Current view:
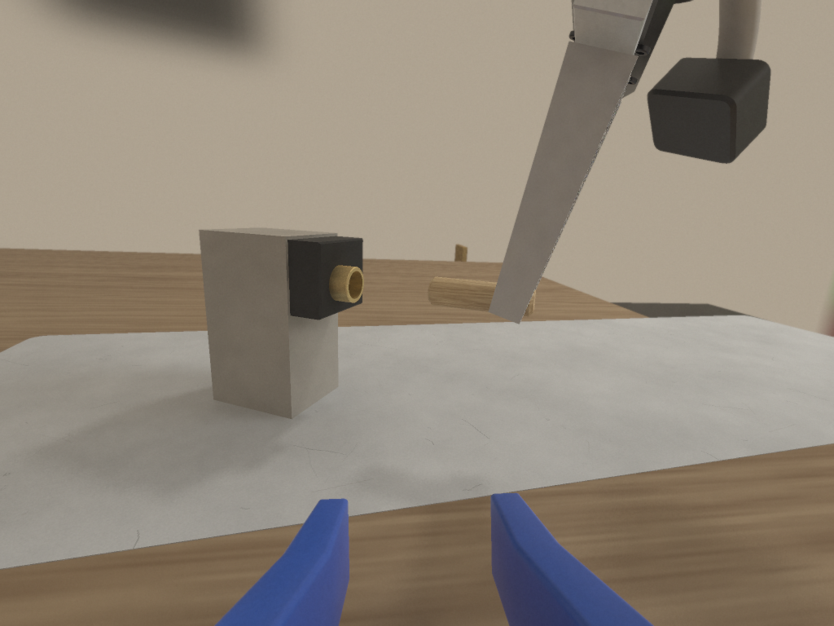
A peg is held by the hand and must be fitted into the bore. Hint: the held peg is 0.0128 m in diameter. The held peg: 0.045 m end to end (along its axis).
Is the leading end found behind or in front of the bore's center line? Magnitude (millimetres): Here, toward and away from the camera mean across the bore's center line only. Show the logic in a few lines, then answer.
Leading end at (431, 290), bore at (355, 285)
Gap along the axis ≈ 35.3 mm
Pushed straight in, it lands at (360, 282)
Its miss has a component of 4.9 px away from the viewer
Scale that way ≈ 1.02 px/mm
Offset = 4.9 / 1.02 = 4.8 mm
=> 4.8 mm behind
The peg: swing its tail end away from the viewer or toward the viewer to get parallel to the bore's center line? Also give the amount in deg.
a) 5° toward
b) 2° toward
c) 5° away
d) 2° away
b
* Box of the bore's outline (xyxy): [348, 270, 362, 299]
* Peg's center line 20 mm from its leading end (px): (475, 295)
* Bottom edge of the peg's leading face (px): (429, 301)
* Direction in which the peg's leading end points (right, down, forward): [-0.95, -0.12, 0.29]
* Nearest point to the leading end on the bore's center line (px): (427, 293)
